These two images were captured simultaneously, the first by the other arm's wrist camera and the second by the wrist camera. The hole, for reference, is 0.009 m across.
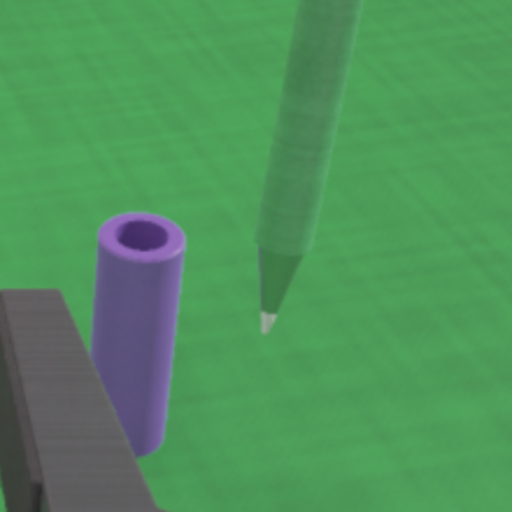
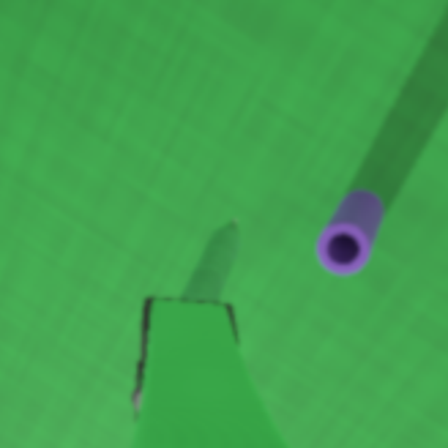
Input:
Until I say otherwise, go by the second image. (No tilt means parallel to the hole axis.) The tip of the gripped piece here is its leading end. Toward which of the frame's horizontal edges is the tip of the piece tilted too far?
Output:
Toward the top edge
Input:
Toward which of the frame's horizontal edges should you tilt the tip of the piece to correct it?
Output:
Toward the bottom edge
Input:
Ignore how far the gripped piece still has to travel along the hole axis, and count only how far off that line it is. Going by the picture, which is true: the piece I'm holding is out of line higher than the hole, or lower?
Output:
higher
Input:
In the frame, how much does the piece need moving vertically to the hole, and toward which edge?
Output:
6.3 mm, toward the bottom edge
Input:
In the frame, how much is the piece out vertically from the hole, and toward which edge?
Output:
6.3 mm, toward the top edge
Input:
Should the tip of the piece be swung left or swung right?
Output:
It should be swung right.
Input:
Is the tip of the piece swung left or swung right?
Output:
It's swung left.
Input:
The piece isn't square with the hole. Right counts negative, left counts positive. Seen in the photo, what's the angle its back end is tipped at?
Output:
-3°
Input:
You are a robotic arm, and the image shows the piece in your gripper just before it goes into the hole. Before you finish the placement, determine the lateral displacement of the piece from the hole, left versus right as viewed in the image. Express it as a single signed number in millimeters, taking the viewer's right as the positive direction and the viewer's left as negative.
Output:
-29.5 mm
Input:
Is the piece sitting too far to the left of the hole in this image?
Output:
Yes
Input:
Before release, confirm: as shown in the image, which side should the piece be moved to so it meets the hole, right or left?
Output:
Right
